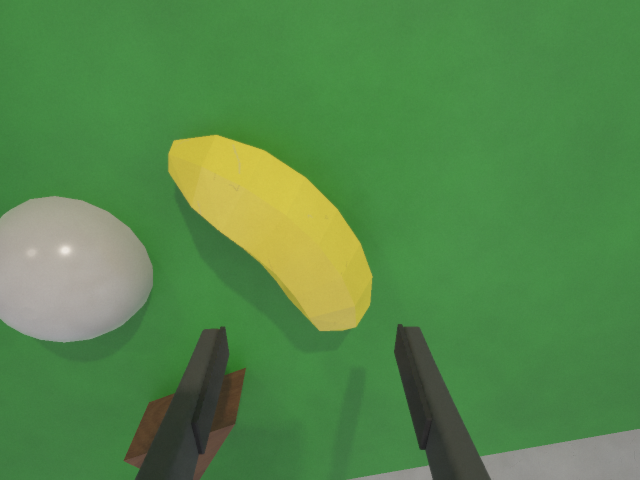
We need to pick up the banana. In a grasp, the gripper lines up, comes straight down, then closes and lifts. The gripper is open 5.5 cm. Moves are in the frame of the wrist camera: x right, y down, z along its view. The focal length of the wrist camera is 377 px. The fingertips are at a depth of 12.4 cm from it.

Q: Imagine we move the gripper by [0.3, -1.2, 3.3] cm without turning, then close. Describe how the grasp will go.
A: It's held firmly, and lifts cleanly.

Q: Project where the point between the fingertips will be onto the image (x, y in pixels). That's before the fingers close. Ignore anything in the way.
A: [321, 290]

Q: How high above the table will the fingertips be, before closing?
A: 0.8 cm
